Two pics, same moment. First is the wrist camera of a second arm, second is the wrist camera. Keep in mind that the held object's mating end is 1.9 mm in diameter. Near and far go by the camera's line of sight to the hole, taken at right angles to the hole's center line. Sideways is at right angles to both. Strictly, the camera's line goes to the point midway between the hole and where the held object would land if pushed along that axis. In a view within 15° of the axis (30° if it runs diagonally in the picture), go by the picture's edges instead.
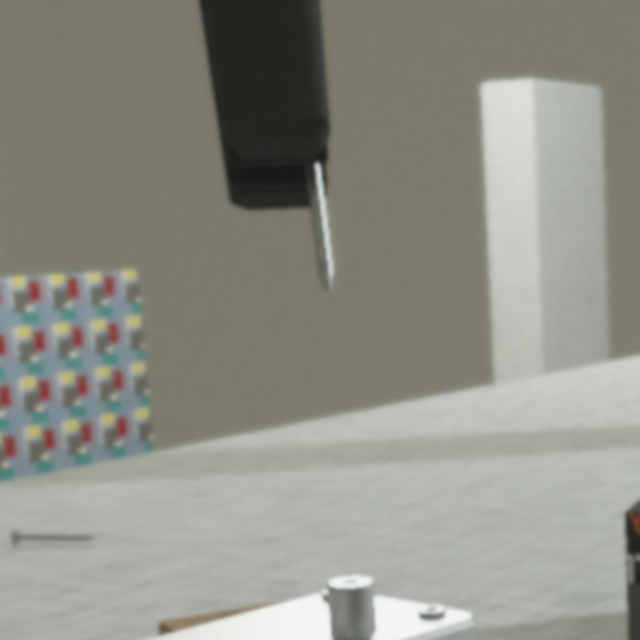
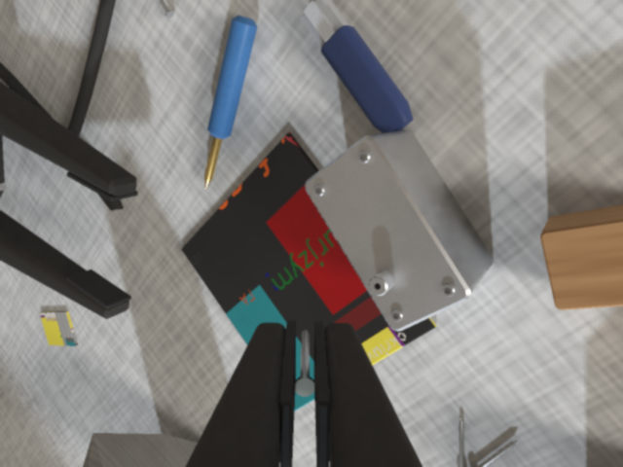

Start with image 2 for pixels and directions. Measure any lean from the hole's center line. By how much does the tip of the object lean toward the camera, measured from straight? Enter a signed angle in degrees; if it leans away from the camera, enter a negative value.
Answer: -23°
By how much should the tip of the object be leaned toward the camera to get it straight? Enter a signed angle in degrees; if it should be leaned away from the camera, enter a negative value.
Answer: 23°
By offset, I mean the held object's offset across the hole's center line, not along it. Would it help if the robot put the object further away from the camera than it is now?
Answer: No
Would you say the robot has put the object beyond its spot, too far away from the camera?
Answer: Yes
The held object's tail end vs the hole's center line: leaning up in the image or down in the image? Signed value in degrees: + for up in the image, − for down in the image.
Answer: -20
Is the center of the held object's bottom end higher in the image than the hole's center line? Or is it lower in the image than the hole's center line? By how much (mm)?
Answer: Higher, 3 mm
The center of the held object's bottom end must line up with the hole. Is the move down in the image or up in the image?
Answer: Down
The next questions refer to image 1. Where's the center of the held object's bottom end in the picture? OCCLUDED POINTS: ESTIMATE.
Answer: (328, 294)
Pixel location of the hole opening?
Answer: (350, 581)
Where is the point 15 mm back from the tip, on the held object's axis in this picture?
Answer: (315, 194)
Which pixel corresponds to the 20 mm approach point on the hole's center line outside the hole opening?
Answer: (341, 436)
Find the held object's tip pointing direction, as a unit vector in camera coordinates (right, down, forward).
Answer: [0.17, 0.94, -0.31]
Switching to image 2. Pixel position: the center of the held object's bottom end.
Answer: (305, 329)
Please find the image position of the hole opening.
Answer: (377, 286)
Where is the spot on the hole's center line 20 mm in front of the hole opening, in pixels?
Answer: (350, 308)
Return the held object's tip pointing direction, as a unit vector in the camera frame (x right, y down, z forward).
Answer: [-0.01, -0.25, 0.97]
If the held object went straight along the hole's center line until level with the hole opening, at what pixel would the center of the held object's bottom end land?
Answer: (367, 282)
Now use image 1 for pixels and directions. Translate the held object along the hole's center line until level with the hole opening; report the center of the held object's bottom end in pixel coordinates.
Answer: (347, 588)
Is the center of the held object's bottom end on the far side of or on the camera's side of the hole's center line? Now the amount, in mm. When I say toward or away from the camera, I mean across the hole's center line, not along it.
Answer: Camera's side, 4 mm
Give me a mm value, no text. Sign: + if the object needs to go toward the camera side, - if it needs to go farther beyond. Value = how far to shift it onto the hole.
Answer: -4
